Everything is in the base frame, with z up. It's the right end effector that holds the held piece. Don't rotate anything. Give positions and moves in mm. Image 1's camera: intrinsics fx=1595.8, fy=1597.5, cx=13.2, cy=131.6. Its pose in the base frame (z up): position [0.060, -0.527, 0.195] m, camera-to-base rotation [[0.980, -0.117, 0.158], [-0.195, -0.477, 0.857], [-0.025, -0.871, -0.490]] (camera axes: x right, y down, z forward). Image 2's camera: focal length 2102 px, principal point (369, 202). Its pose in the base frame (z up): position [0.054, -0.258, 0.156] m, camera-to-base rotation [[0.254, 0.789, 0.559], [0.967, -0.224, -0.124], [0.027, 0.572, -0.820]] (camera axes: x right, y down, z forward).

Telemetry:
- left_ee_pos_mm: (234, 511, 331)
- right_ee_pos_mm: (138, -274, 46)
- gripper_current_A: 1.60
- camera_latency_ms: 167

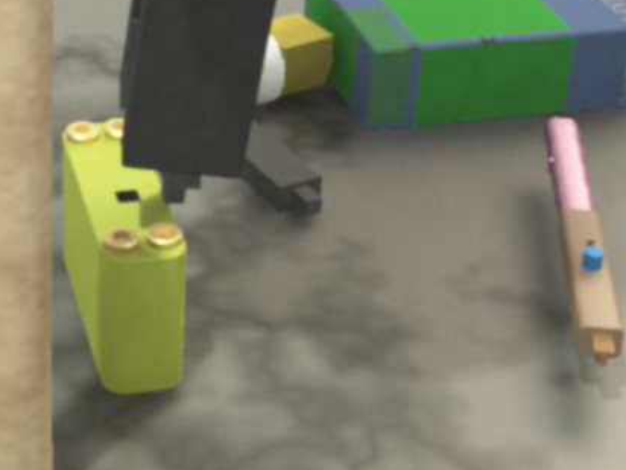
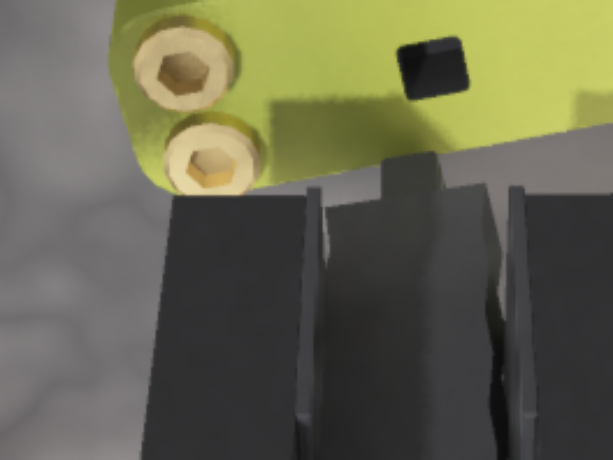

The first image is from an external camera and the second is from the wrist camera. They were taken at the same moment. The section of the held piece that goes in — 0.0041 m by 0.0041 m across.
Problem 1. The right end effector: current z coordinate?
46
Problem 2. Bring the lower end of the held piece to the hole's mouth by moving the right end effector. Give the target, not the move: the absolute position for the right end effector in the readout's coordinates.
(130, -271, 46)
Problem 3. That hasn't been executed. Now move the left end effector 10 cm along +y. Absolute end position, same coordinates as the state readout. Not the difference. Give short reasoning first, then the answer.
Now at (234, 511, 331)
Move by (0, 100, 0)
x: 234 + 0 = 234
y: 511 + 100 = 611
z: 331 + 0 = 331
Answer: (234, 611, 331)
